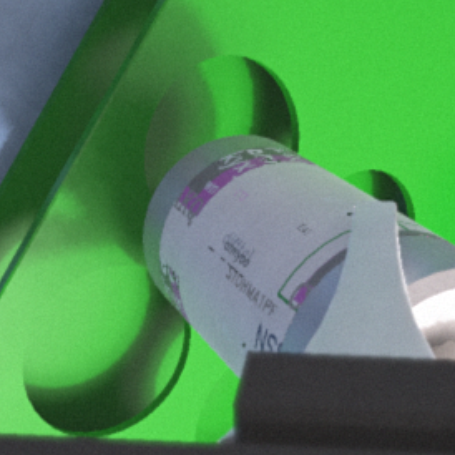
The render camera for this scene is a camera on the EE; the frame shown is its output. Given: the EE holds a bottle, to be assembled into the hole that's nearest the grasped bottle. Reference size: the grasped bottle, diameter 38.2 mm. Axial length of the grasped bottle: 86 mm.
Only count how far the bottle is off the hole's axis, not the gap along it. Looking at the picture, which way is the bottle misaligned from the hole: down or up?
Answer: Down

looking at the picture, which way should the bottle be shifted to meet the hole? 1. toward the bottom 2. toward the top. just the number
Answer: 2

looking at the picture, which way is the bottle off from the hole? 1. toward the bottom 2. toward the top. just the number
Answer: 1

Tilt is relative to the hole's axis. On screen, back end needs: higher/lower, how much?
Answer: Higher, 6°

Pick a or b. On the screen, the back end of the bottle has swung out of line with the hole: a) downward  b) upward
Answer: a

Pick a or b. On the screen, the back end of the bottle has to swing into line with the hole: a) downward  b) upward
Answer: b

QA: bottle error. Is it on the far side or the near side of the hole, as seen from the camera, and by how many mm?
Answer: Near side, 3.7 mm

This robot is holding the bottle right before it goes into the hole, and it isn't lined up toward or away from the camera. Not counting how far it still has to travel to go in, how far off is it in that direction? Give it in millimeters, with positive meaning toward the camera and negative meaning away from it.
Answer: +3.7 mm

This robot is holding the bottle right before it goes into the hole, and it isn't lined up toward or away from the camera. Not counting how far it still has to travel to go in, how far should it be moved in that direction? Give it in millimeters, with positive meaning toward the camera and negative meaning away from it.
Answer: -3.7 mm

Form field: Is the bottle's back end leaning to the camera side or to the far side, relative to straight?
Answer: The back end leans 9° to the camera side.

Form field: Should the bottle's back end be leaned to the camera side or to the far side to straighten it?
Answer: The back end should be leaned 9° to the far side.
